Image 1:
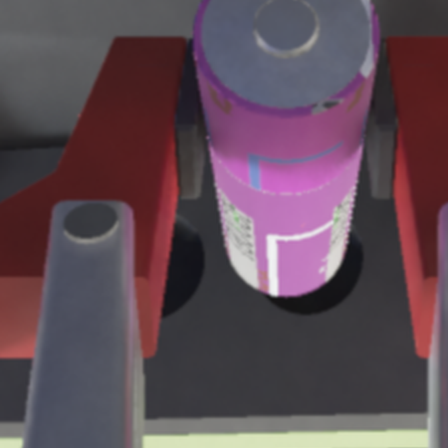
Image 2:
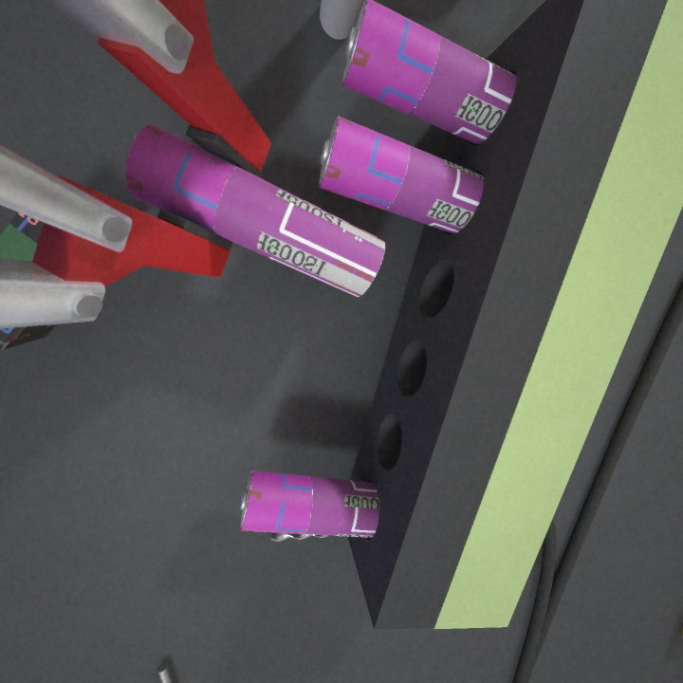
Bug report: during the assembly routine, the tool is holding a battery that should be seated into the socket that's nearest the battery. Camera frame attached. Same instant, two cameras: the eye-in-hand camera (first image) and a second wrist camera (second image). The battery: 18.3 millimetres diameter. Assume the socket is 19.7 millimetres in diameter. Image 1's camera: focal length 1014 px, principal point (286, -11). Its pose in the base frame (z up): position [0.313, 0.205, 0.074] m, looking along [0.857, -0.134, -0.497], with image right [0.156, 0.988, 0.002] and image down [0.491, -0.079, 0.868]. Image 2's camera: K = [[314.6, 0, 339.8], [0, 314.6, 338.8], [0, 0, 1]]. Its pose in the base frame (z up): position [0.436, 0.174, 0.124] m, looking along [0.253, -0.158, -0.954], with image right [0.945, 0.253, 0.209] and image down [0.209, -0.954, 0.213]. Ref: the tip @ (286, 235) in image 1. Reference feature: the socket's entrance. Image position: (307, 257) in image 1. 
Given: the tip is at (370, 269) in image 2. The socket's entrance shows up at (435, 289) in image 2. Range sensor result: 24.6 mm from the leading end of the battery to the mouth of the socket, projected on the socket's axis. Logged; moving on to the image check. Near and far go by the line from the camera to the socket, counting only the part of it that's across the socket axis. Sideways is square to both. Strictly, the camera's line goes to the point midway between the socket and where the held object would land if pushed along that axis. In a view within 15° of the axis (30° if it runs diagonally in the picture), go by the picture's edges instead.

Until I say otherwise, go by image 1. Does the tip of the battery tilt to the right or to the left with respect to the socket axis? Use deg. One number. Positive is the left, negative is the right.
+8.5
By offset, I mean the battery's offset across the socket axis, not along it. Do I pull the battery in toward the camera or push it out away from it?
Push it out away from the camera, 2.9 mm.
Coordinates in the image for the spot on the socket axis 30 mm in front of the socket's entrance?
(279, 204)
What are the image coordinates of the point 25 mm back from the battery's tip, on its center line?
(286, 177)
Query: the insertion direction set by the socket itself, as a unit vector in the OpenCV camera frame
[0.16, 0.49, 0.86]
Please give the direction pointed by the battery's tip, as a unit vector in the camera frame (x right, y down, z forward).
[0.00, 0.52, 0.86]
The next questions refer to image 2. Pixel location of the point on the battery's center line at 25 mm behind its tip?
(293, 233)
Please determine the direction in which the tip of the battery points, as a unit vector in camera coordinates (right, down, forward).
[0.90, 0.36, 0.25]
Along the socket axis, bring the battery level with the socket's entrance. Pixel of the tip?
(440, 289)
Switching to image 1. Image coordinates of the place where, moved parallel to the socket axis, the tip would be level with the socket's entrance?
(308, 275)
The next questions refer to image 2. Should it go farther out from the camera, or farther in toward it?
Farther out from the camera, 3.2 mm.
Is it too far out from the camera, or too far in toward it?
Too far in toward the camera, 3.2 mm.
